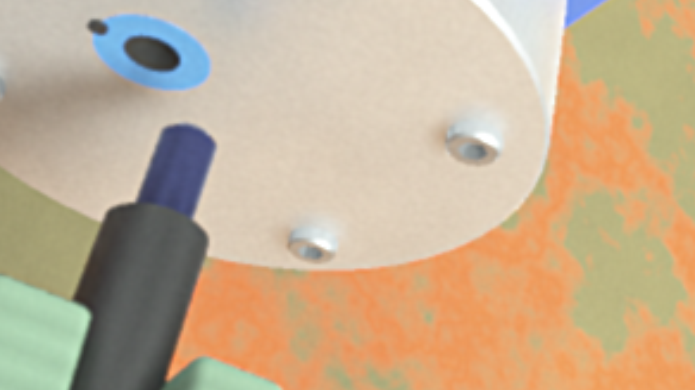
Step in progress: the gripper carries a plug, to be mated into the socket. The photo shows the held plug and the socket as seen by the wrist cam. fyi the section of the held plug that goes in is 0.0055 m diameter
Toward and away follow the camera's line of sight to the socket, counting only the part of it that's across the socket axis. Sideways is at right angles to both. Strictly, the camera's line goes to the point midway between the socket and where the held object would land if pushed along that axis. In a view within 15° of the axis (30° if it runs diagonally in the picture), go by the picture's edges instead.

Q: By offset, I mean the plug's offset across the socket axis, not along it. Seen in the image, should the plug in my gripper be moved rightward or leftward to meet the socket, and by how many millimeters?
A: Leftward, 6.0 mm
